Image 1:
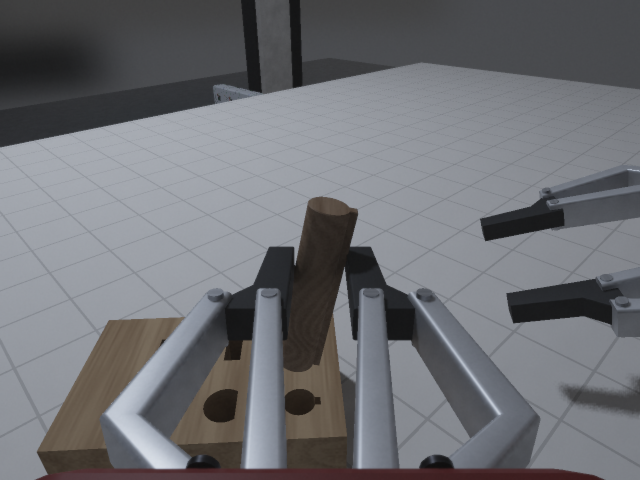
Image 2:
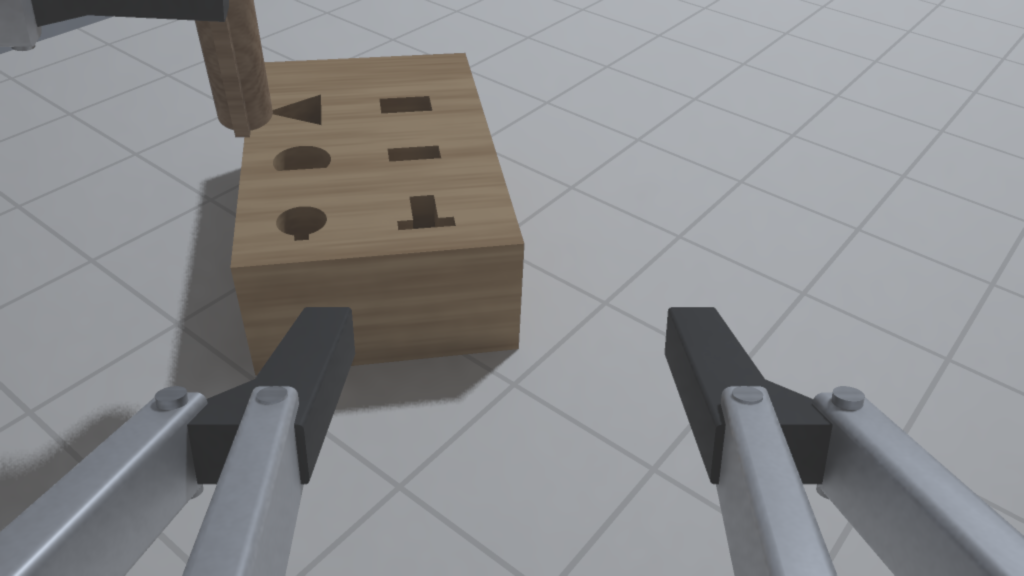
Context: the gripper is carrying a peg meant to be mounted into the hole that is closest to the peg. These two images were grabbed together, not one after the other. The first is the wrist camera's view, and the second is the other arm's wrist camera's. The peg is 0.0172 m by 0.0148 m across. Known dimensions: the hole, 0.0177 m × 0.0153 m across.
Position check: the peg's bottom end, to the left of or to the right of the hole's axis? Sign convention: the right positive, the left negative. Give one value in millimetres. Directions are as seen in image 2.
-10.5

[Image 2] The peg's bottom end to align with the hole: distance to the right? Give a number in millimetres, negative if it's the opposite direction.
10.5

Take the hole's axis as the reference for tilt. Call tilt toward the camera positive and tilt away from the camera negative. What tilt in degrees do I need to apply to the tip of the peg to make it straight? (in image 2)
+12°

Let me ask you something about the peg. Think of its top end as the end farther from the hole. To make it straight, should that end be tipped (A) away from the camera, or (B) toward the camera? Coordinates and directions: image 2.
A

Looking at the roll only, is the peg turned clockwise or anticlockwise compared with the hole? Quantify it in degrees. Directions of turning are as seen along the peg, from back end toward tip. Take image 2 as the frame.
3° clockwise

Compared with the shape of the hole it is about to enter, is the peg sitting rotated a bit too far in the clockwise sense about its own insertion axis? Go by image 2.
Yes
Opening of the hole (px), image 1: (299, 401)
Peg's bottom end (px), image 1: (295, 359)
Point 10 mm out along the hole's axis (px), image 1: (298, 386)
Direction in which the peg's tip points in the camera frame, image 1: [-0.19, 0.87, 0.46]
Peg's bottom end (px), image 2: (245, 114)
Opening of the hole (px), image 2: (301, 220)
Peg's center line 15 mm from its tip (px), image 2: (236, 69)
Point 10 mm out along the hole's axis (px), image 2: (297, 193)
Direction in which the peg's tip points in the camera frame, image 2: [-0.08, 0.61, 0.79]
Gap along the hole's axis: 37.0 mm
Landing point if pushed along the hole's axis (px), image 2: (265, 222)
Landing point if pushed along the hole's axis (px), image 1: (298, 420)

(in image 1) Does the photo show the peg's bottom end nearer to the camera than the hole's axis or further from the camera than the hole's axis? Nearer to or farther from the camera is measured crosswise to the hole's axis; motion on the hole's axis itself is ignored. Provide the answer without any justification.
Nearer
